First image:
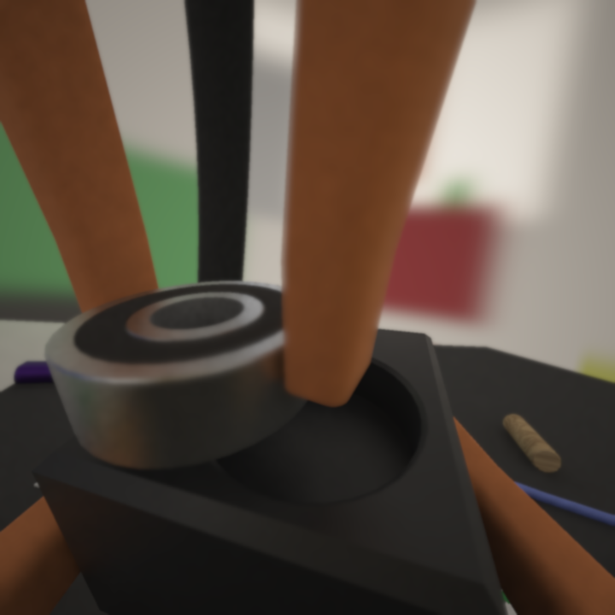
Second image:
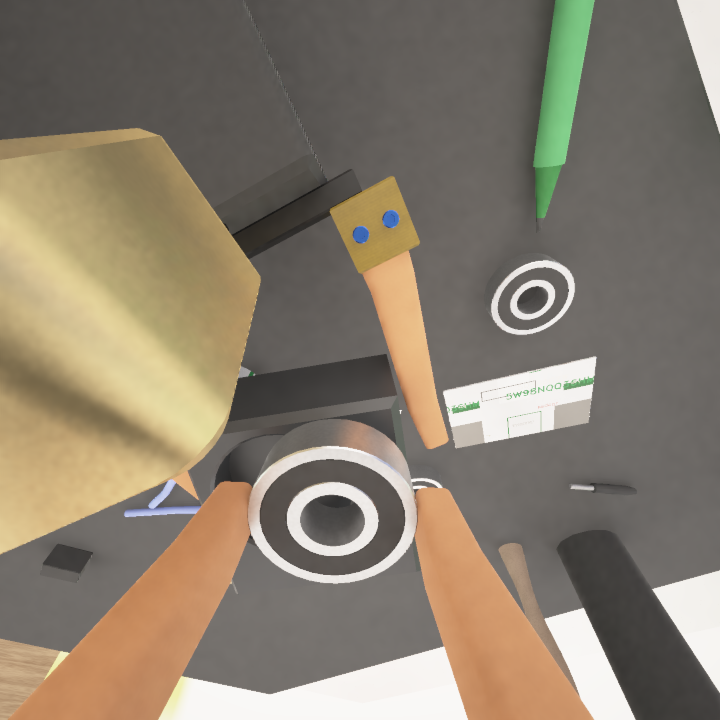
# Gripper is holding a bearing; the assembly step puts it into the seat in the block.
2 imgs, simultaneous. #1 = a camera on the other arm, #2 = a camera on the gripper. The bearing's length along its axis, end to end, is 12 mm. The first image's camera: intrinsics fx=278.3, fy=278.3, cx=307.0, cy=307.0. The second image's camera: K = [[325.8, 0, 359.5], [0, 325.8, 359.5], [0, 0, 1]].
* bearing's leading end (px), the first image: [209, 373]
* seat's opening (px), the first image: [312, 396]
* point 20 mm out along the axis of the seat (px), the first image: [311, 294]
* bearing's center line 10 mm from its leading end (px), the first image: [200, 320]
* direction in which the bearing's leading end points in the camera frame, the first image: [0.01, 0.94, 0.35]
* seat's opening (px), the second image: [282, 496]
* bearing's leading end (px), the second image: [336, 485]
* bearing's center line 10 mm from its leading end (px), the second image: [333, 515]
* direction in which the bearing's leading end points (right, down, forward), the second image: [0.00, -0.31, 0.95]
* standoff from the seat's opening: 6.2 mm
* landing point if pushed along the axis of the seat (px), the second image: [337, 469]
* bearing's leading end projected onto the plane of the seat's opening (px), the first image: [213, 402]

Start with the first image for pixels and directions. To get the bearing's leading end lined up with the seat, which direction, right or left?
right

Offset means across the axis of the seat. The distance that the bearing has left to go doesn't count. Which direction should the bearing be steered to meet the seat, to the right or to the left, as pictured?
It should be steered to the right.

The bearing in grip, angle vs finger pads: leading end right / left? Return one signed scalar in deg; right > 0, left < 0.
0

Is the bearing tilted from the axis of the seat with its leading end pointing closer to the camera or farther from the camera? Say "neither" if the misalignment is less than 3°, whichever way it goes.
neither
